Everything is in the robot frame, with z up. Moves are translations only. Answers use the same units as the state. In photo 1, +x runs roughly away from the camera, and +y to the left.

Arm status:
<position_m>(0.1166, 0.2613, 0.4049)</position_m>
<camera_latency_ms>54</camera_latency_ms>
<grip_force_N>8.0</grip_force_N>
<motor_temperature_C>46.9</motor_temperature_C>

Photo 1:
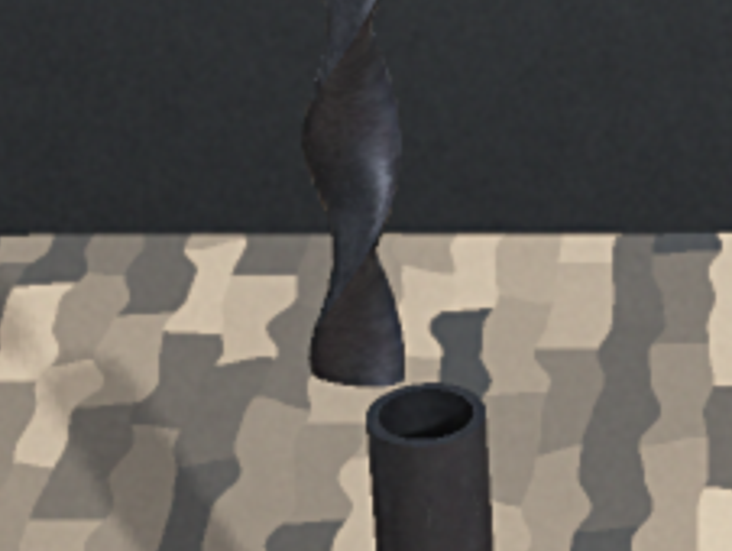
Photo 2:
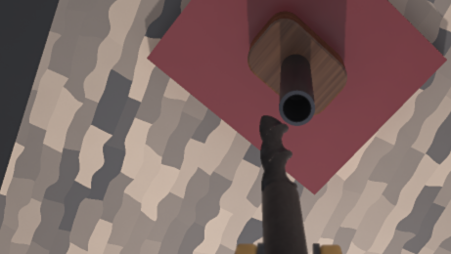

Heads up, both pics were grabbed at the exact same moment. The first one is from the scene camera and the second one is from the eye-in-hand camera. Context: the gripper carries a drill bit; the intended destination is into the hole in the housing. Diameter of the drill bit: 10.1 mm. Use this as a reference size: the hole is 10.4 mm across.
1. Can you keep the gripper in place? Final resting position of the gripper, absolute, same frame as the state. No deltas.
(0.1166, 0.2613, 0.4049)
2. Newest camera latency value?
54 ms
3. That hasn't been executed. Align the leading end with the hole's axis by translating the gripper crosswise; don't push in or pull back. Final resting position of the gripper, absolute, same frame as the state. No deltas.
(0.1227, 0.2549, 0.4049)
